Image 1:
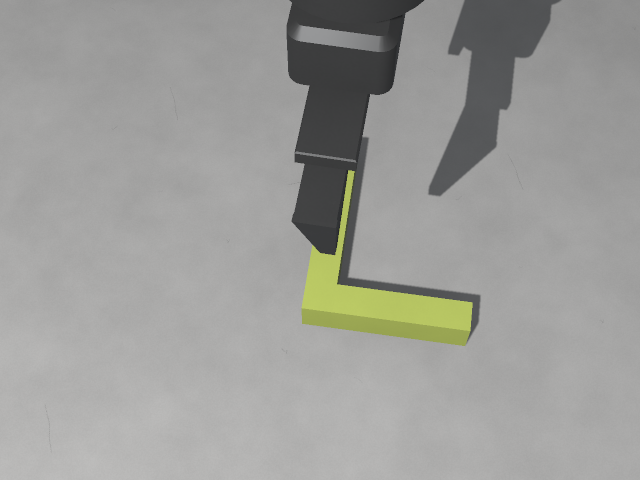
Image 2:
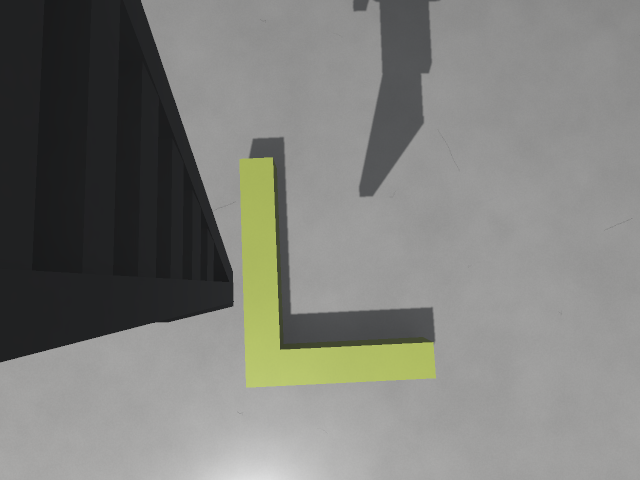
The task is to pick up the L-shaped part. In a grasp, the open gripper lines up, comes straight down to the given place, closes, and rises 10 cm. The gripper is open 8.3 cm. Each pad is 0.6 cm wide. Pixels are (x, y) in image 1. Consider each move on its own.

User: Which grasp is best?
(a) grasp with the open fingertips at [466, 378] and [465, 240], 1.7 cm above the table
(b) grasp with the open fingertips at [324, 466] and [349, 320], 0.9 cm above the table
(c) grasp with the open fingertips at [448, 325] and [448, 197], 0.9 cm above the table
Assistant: (a)

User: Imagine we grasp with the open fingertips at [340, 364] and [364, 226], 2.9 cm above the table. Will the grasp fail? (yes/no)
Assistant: yes

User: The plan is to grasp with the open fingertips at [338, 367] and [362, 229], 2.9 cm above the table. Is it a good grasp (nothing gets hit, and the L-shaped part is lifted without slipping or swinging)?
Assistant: No
